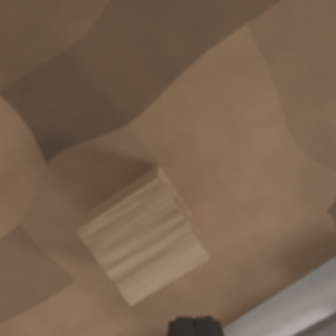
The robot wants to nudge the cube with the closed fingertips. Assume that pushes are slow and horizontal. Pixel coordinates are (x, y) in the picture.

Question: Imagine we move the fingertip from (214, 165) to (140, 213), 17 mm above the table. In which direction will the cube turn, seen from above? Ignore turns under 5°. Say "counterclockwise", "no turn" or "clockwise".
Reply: counterclockwise
